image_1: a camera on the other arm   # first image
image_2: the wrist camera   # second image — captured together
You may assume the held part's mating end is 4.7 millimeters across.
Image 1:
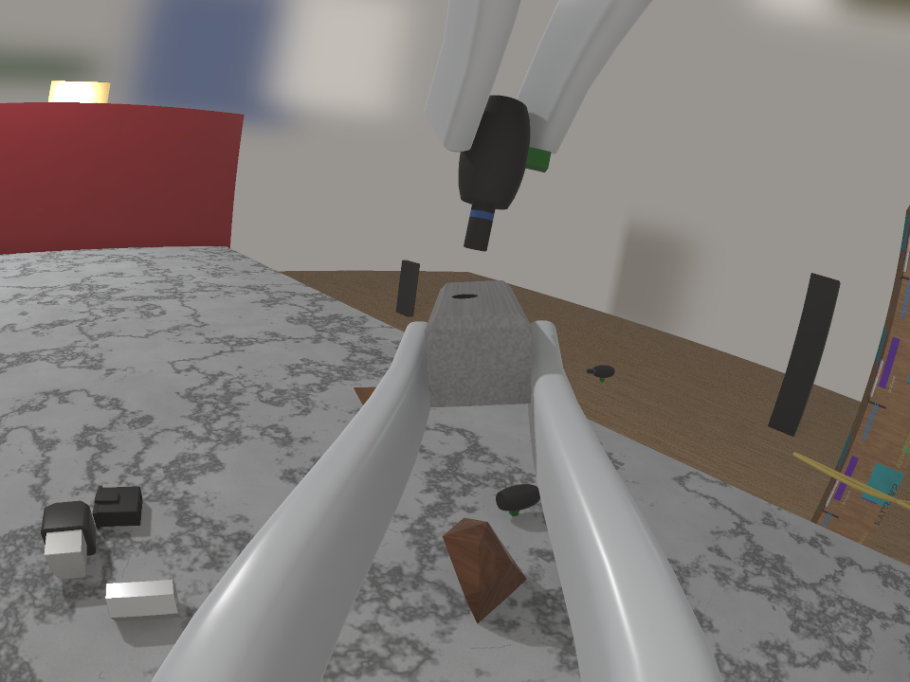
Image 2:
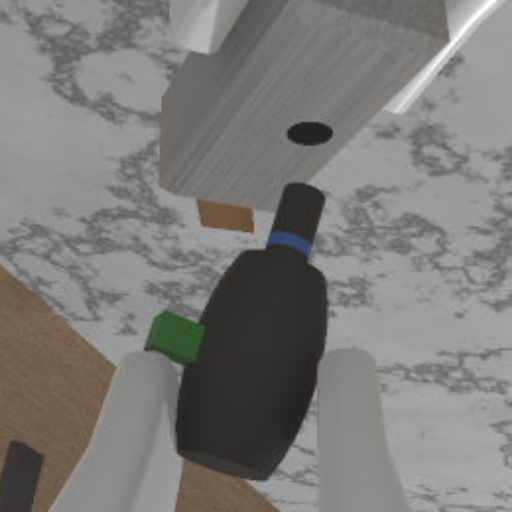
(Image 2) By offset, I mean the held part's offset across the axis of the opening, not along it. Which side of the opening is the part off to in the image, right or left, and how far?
Left, 1 mm
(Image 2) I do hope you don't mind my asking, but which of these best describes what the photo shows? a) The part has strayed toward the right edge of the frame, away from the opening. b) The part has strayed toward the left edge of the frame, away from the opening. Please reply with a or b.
b
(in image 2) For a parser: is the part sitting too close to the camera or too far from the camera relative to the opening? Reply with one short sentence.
It is too close to the camera.
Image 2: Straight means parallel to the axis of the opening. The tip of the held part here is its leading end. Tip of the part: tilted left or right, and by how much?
Right by 16°
